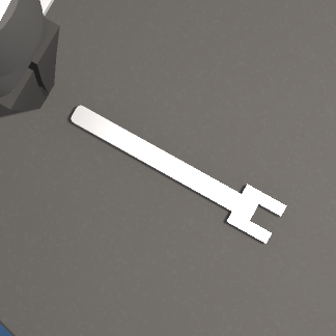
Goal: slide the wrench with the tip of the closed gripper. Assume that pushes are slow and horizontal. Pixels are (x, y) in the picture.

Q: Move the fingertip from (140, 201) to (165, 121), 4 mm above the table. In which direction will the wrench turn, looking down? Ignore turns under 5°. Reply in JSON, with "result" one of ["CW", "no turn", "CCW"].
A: {"result": "CW"}

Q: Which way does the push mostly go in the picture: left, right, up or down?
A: up
